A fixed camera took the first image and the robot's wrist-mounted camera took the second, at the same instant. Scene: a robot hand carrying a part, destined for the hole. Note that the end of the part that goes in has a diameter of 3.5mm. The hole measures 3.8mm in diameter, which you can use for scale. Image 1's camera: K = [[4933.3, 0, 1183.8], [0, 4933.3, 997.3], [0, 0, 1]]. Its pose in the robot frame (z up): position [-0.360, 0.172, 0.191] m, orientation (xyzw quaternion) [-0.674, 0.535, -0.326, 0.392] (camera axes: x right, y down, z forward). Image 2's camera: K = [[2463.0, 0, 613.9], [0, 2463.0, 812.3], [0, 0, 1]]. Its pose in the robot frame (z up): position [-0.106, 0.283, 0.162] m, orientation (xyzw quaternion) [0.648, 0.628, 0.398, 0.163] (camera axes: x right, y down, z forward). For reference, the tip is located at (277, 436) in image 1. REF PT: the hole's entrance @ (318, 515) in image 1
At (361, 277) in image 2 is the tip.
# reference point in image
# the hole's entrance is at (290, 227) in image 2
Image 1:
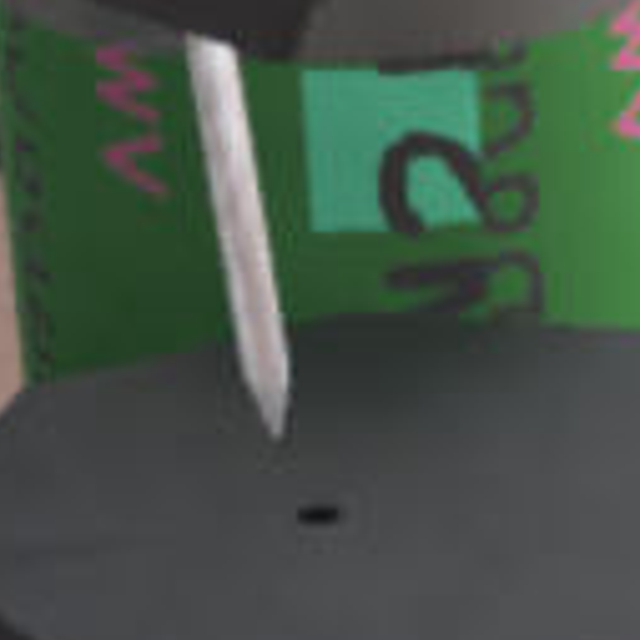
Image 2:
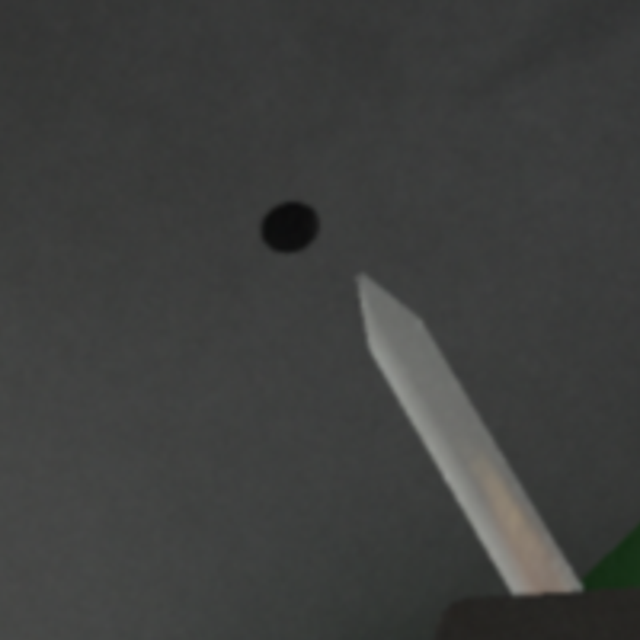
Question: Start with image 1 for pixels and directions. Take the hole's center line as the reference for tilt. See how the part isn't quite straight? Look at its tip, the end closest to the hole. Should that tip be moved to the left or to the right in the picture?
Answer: Left
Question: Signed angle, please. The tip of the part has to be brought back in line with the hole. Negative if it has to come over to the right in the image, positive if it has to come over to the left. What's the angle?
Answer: 5°
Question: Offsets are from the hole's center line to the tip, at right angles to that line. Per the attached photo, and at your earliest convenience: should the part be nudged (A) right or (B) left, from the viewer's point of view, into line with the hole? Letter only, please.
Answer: A
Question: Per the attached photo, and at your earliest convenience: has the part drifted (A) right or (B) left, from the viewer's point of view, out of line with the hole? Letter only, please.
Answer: B
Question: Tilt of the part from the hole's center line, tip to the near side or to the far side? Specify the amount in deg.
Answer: Near side, 12 degrees
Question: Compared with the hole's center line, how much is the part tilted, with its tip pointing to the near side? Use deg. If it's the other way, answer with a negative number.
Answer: +12
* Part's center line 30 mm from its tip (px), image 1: (211, 55)
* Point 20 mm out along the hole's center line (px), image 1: (302, 277)
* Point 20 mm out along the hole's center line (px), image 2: (371, 425)
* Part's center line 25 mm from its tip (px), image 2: (539, 578)
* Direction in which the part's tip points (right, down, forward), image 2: [-0.44, -0.77, 0.46]
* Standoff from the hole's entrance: 6.7 mm
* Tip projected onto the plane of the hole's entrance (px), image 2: (334, 215)
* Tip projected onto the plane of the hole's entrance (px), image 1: (282, 514)
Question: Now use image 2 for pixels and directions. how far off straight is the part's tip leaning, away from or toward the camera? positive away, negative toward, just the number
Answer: -11°
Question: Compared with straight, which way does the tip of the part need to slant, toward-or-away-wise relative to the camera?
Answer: Away from the camera
